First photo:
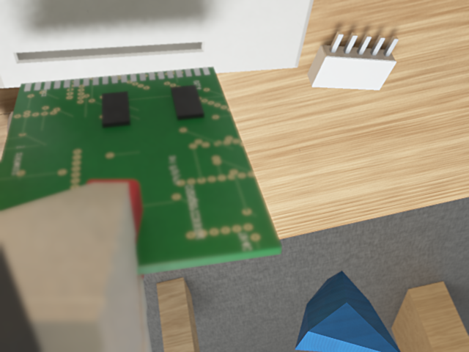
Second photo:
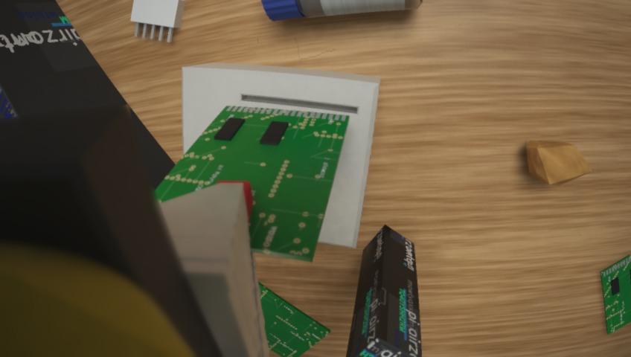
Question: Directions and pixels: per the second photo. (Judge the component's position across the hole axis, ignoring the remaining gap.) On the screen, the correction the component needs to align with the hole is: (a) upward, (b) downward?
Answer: (a) upward

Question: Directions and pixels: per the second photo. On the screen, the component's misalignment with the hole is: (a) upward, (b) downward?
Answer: (b) downward

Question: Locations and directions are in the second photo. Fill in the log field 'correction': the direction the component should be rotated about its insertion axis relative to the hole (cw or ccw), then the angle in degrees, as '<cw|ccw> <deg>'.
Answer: cw 2

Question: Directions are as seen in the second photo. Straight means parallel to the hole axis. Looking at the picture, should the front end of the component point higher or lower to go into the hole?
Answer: lower

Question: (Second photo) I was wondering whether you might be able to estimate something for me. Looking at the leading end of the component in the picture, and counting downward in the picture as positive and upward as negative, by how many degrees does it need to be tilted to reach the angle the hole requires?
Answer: +16°

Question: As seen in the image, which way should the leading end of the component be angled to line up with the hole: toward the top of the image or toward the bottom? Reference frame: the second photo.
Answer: bottom

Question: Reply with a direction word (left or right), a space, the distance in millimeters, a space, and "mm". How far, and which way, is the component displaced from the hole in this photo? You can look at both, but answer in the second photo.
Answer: left 1.3 mm

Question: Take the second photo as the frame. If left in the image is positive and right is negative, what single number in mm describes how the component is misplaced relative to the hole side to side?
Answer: +1.3 mm
